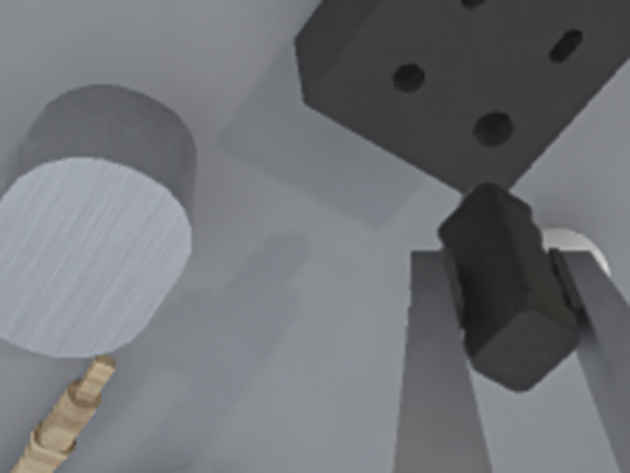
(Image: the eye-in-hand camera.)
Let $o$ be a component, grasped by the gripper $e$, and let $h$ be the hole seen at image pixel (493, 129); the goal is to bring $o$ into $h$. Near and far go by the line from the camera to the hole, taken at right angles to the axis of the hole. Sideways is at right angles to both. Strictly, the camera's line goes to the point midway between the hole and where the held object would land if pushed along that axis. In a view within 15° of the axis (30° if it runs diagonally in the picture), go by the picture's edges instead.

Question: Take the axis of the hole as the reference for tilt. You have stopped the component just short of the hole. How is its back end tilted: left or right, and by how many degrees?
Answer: Left, 3.8°
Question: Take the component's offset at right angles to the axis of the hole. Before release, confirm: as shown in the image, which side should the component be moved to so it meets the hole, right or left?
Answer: Right
